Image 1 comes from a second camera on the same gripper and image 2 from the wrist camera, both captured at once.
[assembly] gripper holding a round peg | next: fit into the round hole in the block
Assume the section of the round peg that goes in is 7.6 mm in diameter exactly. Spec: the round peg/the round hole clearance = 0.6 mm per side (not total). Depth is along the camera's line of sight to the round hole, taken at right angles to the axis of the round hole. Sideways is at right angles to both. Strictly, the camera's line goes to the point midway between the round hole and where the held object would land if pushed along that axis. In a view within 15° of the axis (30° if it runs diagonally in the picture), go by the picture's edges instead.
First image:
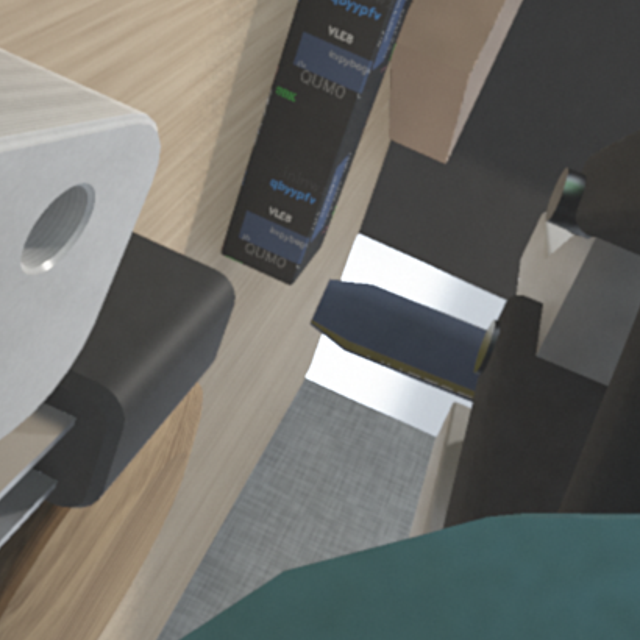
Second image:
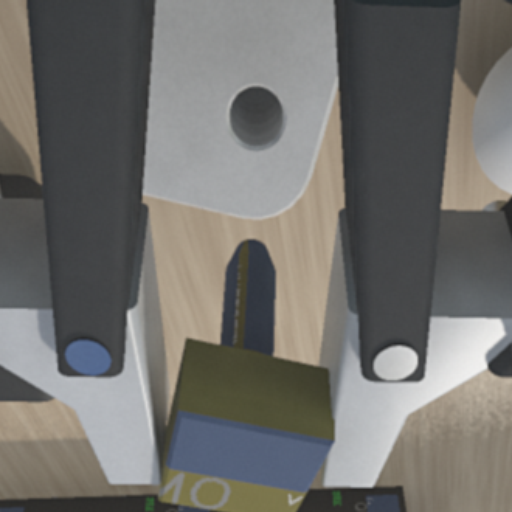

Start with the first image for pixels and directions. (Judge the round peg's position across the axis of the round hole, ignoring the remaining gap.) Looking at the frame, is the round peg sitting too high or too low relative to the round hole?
Too high

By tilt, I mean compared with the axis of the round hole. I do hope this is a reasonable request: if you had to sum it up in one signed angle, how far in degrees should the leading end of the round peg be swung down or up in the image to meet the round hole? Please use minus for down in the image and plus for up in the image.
+2.5°

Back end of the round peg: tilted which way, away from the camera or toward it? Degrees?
Away from the camera, 6.5°

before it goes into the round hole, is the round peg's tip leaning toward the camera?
yes

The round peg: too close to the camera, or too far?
Too far

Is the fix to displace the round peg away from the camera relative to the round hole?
No

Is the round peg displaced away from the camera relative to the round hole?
Yes
